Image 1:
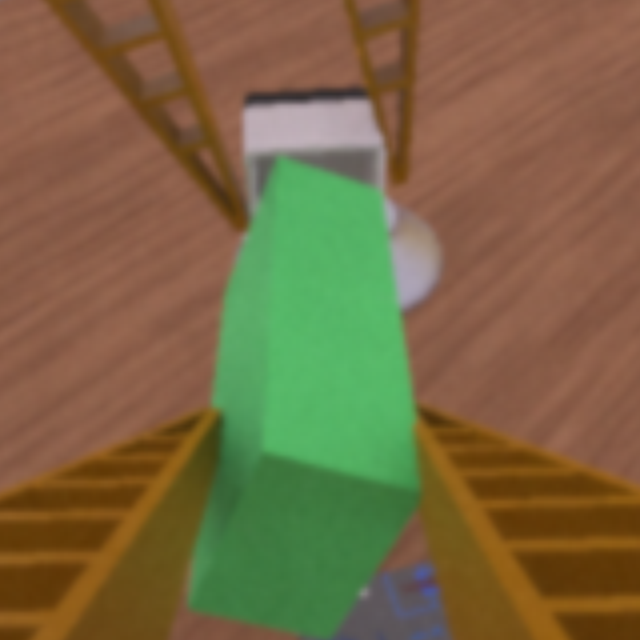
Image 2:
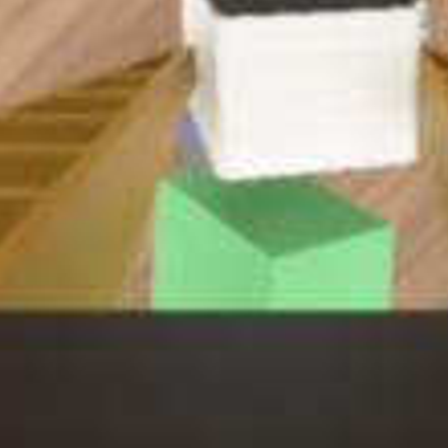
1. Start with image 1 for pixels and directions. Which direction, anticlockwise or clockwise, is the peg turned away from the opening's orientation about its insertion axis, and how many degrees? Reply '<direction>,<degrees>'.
clockwise,22

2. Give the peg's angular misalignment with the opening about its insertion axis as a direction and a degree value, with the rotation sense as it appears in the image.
clockwise 22 deg

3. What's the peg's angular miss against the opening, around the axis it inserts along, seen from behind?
22 degrees clockwise

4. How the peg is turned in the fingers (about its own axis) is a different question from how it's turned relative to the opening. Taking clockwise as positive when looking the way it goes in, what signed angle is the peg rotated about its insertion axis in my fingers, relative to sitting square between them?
22°

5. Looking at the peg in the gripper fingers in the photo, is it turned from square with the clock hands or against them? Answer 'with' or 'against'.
with

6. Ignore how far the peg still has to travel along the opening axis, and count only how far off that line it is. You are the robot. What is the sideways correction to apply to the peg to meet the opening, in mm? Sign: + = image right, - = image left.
+4 mm

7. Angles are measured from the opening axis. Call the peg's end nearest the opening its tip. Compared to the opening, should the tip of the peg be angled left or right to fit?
Left.

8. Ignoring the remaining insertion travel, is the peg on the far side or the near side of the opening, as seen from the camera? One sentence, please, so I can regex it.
It is on the near side.

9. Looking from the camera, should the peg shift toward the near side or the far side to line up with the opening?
Far side
